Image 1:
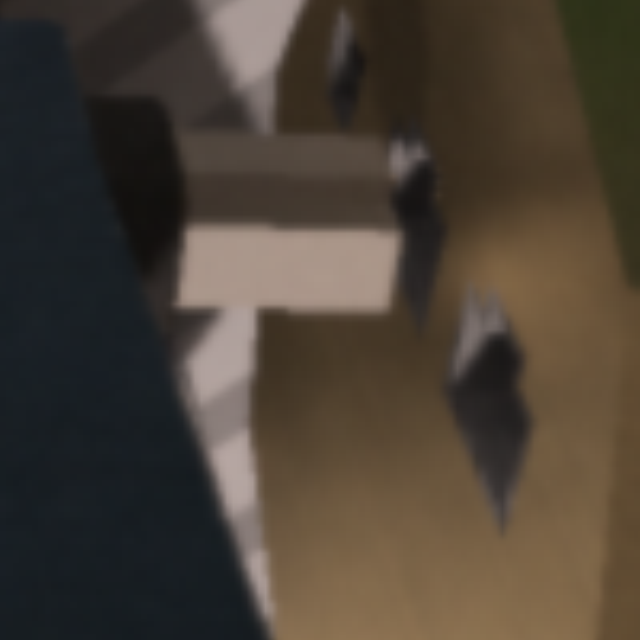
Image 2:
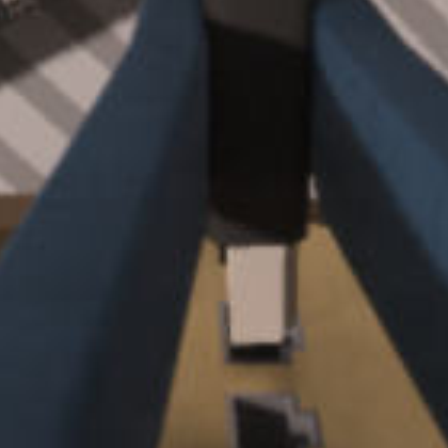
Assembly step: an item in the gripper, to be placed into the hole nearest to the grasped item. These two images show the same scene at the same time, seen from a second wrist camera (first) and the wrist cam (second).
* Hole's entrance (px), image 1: [408, 223]
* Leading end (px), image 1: [378, 222]
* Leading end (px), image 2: [253, 318]
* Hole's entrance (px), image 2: [253, 332]
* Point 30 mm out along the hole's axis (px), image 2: [267, 133]
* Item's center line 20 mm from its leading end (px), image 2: [254, 185]
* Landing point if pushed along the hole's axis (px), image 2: [252, 331]
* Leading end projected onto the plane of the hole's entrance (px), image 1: [407, 224]
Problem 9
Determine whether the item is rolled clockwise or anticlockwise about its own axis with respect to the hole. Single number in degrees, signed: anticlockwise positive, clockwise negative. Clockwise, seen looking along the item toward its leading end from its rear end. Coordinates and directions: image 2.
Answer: 0
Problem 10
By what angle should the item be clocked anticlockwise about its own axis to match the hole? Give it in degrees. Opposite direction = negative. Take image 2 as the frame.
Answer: 0
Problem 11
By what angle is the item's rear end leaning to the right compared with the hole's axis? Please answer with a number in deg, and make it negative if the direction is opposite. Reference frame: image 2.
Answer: -3
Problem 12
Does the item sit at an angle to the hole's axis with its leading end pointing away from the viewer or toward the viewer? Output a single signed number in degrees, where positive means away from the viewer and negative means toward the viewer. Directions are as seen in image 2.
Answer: -1
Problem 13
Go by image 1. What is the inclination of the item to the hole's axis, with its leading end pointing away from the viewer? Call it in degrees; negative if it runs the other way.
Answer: -3
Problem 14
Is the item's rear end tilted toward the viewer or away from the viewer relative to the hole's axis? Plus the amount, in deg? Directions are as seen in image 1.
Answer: 3° away
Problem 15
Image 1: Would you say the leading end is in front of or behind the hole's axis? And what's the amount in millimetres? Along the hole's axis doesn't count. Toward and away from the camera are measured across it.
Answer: 0.2 mm behind
